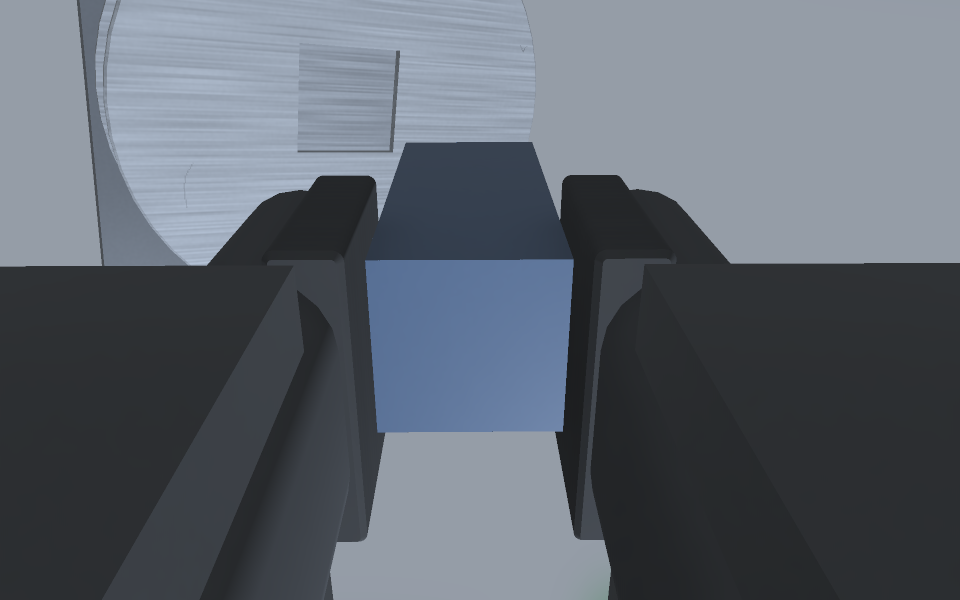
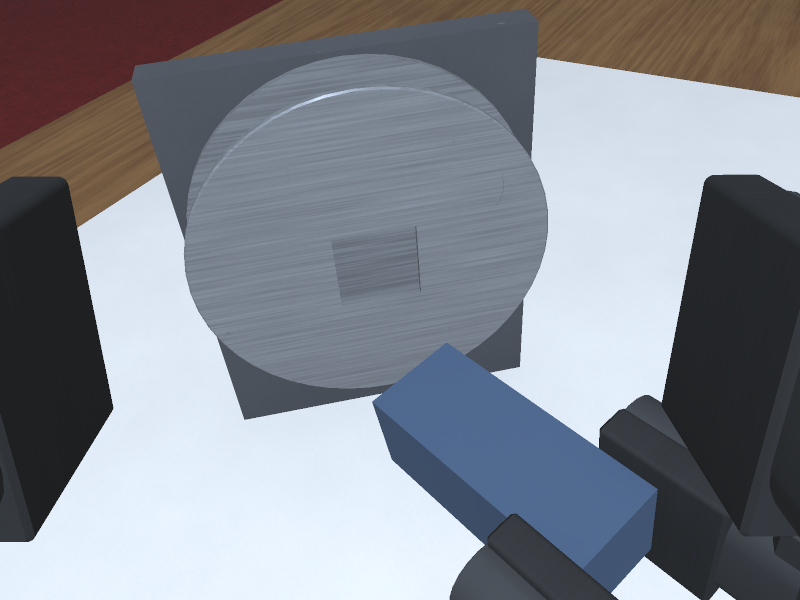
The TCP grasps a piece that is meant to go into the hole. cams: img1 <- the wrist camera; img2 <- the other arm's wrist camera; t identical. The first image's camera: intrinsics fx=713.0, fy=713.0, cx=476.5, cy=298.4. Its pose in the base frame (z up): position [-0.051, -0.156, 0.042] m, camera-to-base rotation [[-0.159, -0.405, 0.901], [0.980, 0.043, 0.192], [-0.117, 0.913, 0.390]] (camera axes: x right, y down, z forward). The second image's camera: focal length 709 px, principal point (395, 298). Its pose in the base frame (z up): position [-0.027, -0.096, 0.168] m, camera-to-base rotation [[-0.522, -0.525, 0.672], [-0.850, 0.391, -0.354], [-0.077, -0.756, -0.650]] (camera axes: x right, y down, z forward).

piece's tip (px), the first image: (469, 202)
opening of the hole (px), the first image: (349, 101)
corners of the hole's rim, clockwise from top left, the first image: (299, 43), (400, 50), (393, 152), (297, 152)
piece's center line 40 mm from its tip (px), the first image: (469, 334)
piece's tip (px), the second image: (418, 402)
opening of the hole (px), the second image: (378, 267)
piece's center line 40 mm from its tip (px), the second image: (599, 547)
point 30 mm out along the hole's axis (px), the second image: (401, 354)
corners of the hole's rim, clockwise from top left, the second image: (331, 241), (416, 226), (421, 292), (342, 306)
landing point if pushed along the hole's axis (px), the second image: (375, 248)
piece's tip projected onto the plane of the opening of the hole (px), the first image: (348, 131)
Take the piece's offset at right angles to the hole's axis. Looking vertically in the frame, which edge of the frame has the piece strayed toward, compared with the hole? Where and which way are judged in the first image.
The bottom edge
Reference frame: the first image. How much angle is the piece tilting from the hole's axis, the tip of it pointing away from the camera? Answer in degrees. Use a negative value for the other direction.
+26
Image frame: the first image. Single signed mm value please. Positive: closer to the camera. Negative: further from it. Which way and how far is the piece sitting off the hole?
-2.5
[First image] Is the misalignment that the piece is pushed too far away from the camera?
Yes
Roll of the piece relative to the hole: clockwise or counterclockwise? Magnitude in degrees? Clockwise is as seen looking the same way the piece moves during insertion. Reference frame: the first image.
counterclockwise, 7°
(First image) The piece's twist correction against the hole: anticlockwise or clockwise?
The twist correction is clockwise.
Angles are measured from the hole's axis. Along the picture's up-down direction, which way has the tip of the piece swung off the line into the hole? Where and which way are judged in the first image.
Upward
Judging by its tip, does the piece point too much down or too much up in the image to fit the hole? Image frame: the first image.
up
